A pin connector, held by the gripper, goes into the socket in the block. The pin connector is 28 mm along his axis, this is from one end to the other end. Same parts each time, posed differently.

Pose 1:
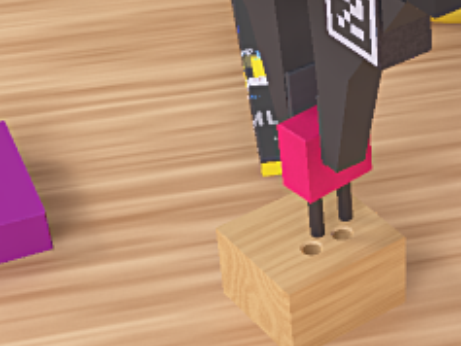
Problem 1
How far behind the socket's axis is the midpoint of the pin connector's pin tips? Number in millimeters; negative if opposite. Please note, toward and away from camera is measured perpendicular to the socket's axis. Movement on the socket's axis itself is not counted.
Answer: 4.8
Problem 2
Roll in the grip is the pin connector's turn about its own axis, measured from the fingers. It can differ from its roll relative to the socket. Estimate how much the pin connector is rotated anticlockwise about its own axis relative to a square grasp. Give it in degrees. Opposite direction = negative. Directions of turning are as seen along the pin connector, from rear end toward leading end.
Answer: 5.1
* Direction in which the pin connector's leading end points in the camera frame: [-0.02, 0.79, 0.62]
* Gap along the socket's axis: 0.2 mm

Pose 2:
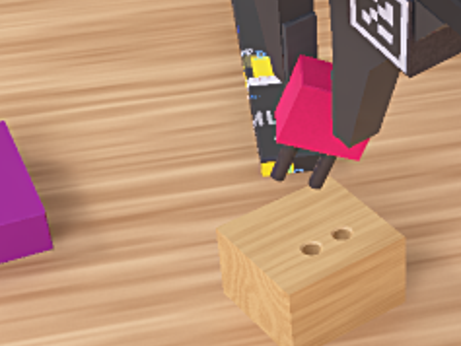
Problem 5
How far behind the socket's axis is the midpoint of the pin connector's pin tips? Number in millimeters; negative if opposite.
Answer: -3.6
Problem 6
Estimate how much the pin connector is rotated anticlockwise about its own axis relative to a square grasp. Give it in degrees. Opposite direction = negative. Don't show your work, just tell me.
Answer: -32.1
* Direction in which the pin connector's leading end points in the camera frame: [-0.42, 0.65, 0.63]
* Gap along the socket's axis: 19.5 mm

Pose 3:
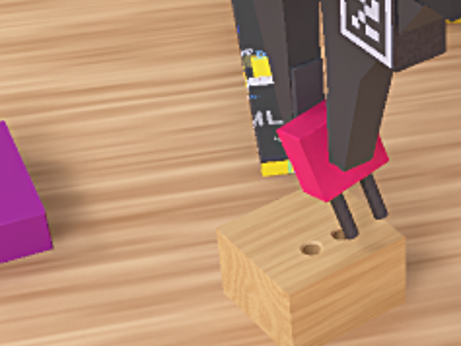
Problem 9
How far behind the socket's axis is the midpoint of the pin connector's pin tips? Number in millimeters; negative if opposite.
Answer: 0.4
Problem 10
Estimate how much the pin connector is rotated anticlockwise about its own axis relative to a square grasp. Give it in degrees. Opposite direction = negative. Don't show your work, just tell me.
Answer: 1.5
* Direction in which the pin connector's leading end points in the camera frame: [0.27, 0.80, 0.54]
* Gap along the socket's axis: 3.4 mm

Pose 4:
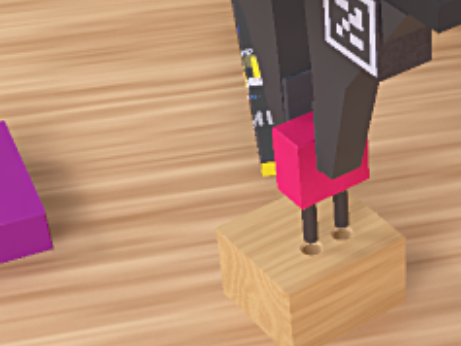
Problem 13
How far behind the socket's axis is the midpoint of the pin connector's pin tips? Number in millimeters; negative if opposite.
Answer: 0.0
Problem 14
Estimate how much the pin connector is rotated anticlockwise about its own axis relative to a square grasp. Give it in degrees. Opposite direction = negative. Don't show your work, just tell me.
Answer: 0.0
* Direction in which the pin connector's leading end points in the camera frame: [-0.04, 0.77, 0.63]
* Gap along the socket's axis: 2.5 mm

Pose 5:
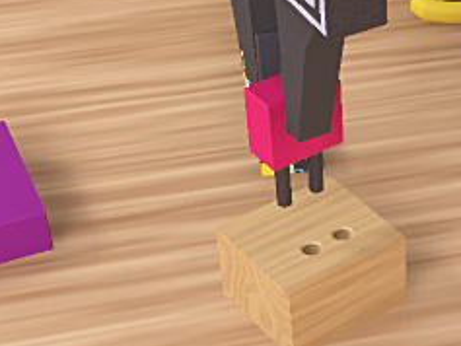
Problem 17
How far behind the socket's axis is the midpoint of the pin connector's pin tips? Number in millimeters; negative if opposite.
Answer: 2.9
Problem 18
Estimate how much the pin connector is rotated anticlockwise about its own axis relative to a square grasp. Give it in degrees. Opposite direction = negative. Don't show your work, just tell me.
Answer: 6.7
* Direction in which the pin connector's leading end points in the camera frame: [-0.04, 0.77, 0.63]
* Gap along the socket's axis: 10.4 mm
